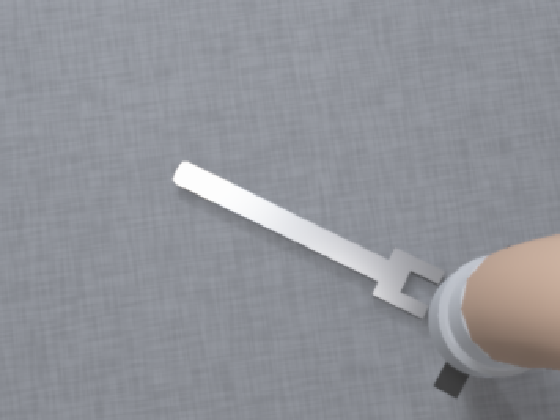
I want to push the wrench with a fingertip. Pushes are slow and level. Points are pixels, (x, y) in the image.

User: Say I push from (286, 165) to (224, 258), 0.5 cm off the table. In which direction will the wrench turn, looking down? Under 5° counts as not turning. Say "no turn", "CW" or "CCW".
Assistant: CCW

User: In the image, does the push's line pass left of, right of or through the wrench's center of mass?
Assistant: Left of it

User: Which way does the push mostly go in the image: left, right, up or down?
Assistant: down
